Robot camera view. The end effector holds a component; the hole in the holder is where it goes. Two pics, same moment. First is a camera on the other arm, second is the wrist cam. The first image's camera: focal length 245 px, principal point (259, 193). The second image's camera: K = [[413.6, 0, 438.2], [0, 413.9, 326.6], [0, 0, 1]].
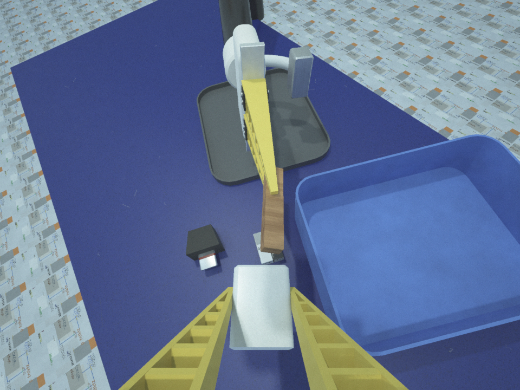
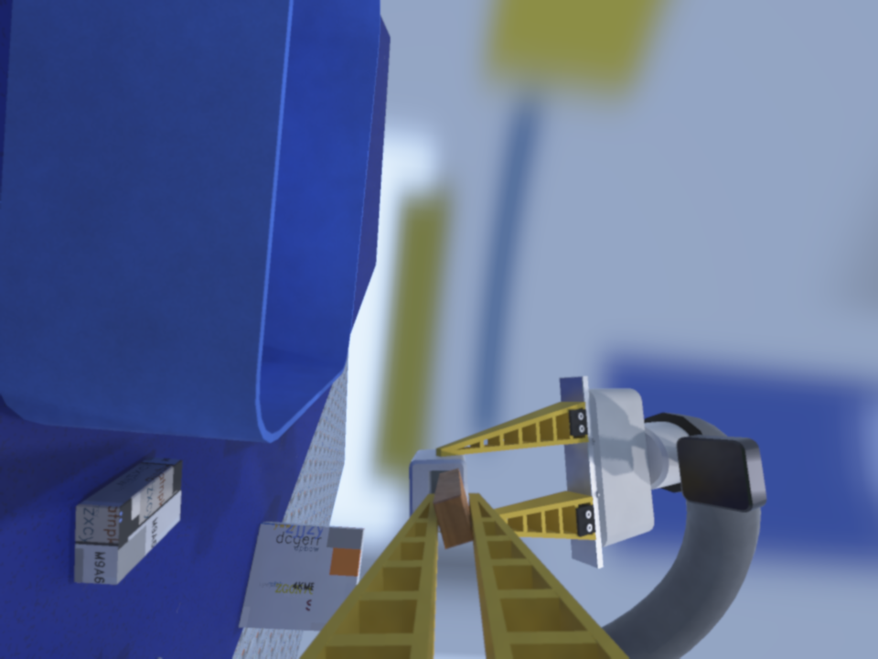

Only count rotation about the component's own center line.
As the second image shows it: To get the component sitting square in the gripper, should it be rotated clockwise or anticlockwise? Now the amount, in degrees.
clockwise, 14.9 degrees

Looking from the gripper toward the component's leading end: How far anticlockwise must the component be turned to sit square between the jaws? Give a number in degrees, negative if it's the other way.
-14.9

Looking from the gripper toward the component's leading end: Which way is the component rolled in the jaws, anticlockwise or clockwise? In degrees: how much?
anticlockwise, 14.9 degrees
